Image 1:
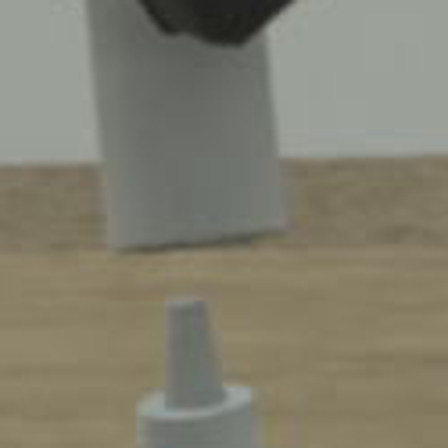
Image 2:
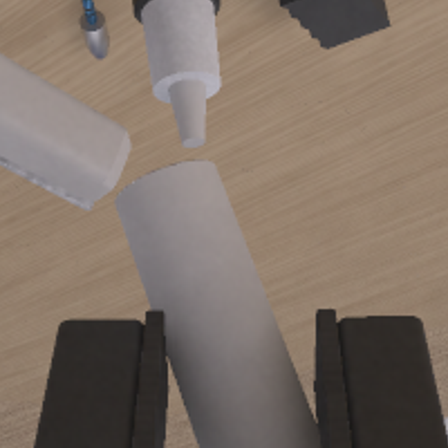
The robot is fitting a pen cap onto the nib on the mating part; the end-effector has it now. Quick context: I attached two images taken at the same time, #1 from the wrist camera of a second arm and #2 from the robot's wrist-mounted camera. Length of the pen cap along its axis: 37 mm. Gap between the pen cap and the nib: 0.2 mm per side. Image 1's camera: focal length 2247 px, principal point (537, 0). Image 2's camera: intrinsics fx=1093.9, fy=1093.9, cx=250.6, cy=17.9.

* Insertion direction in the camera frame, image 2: [-0.14, -0.85, 0.52]
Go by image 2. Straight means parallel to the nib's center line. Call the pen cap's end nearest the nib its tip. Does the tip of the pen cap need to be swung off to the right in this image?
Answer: Yes.
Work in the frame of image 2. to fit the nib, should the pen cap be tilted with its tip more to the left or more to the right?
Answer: right
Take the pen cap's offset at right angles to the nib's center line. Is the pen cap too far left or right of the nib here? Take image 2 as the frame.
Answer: left
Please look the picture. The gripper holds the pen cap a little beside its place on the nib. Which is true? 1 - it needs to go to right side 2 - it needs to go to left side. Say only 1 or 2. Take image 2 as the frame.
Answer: 1
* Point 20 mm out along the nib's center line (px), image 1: (159, 41)
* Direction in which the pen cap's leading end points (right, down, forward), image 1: [0.12, 0.98, -0.14]
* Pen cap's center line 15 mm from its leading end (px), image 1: (178, 45)
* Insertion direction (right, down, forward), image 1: [0.08, 0.99, 0.11]
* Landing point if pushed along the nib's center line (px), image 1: (205, 310)
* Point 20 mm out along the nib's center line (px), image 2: (212, 297)
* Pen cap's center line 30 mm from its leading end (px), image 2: (253, 422)
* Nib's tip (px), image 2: (193, 143)
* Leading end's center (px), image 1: (198, 244)
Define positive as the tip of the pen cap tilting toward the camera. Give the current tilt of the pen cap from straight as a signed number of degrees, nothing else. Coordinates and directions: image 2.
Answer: 6
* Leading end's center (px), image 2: (164, 183)
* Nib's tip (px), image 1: (185, 300)
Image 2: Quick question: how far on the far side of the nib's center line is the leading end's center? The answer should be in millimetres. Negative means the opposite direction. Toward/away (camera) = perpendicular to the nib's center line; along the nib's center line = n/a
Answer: -0.2
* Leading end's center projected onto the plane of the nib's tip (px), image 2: (161, 146)
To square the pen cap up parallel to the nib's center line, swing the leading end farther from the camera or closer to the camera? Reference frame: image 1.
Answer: Farther
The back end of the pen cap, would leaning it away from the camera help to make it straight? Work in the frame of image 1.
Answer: No
